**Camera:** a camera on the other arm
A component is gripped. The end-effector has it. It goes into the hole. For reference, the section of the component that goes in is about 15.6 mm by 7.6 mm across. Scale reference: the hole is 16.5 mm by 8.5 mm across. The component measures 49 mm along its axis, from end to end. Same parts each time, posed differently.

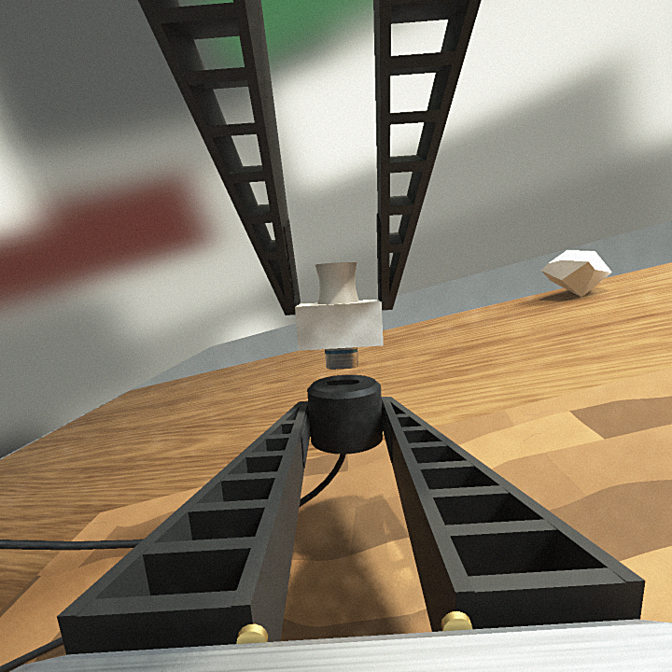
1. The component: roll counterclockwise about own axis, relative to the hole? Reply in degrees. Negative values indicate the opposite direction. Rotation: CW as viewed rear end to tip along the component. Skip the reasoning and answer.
0.0
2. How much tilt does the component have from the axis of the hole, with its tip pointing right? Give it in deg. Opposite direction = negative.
0.2
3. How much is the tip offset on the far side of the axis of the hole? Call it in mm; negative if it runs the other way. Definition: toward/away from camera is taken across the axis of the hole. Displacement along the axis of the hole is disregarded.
0
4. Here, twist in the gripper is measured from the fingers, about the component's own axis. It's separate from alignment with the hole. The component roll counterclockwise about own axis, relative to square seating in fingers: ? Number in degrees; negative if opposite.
2.5
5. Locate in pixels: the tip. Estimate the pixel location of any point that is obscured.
(342, 367)

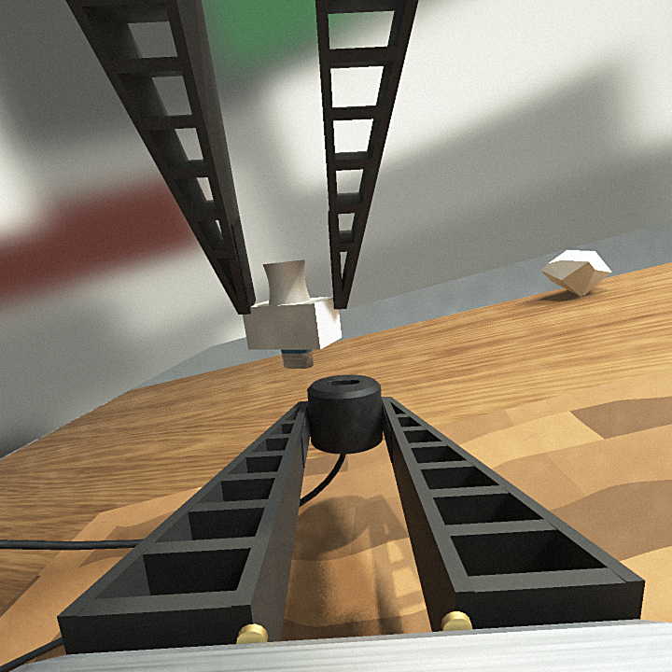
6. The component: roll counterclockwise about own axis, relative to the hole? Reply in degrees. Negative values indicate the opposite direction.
-24.7
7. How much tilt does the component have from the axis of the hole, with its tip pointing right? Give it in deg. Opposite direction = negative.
3.5
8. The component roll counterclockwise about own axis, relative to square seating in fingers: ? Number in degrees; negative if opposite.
-24.6
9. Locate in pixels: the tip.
(298, 366)
